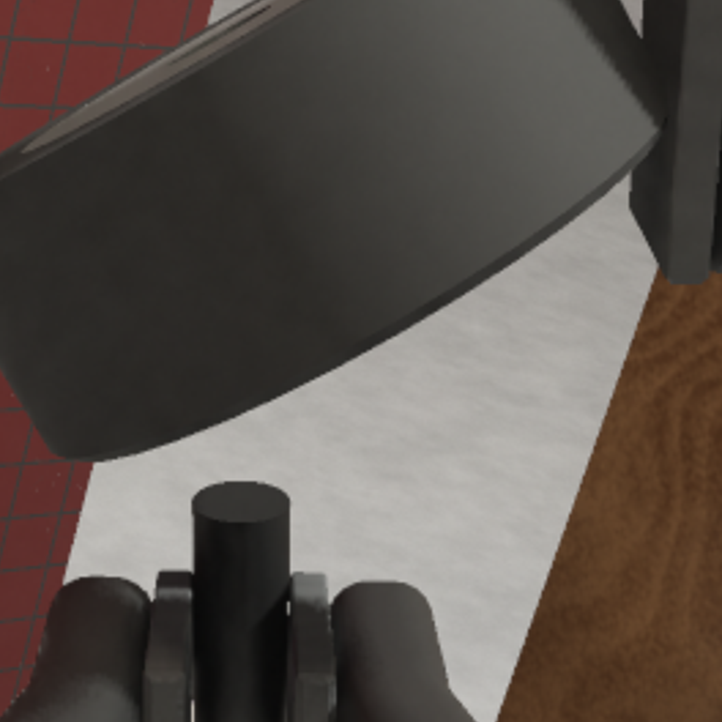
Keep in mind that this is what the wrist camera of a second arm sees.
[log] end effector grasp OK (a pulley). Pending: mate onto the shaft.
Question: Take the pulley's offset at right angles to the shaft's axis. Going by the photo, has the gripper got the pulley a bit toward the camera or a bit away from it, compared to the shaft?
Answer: A bit toward the camera, 10.1 mm.
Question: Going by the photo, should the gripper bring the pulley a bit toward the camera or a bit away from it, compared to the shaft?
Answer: A bit away from the camera, 10.1 mm.
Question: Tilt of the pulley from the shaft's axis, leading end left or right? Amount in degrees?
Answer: 30° right
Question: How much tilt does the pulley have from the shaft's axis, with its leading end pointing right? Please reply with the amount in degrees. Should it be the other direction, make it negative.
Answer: 30
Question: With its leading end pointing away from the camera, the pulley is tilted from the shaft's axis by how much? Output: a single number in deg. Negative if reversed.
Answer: -9
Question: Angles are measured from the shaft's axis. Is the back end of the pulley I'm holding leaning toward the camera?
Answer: No.
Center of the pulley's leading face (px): (359, 279)
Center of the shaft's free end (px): (241, 501)
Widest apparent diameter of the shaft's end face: 98 px
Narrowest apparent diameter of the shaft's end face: 42 px
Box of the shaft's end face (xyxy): [192, 480, 290, 522]
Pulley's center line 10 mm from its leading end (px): (274, 131)
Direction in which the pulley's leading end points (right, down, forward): [0.50, 0.85, 0.20]
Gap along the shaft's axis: 19.2 mm
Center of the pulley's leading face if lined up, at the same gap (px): (242, 224)
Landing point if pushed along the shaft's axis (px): (351, 572)
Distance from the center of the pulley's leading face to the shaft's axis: 12.3 mm
